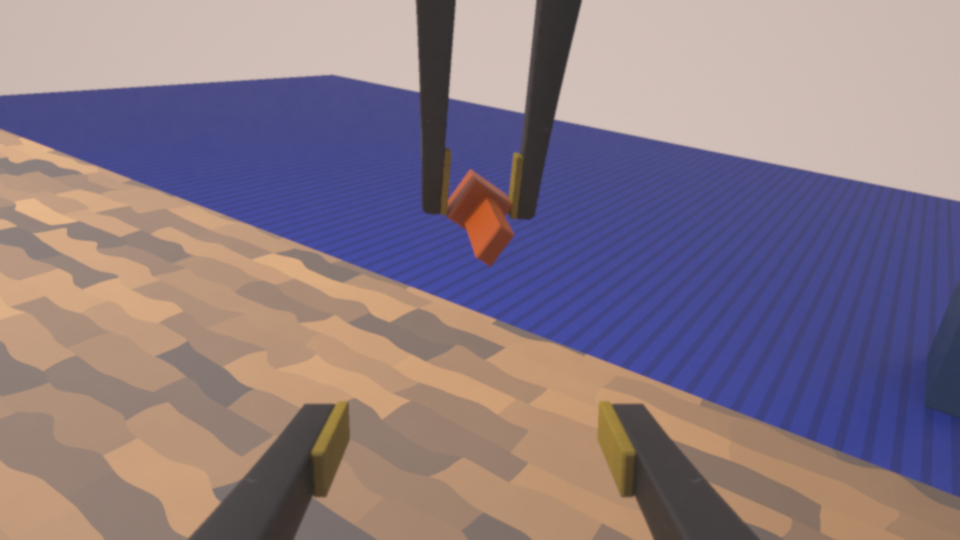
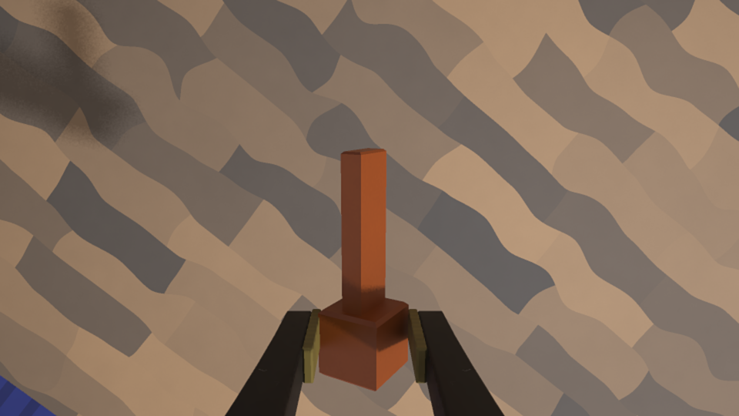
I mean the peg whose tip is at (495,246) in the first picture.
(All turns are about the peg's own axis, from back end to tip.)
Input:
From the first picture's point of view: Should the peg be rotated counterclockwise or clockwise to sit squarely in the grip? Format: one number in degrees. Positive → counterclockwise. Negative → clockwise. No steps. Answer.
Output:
31

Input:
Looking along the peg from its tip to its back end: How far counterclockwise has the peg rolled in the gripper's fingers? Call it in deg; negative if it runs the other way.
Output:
-31
